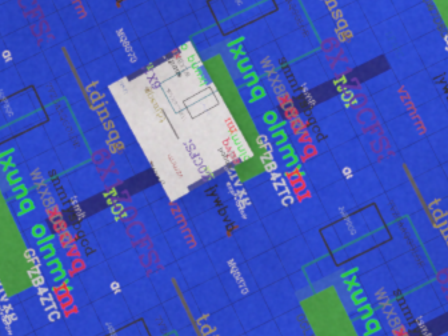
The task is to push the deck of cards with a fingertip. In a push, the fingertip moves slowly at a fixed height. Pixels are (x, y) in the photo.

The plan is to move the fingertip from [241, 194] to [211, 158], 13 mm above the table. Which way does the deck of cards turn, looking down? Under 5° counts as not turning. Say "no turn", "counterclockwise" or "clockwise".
no turn
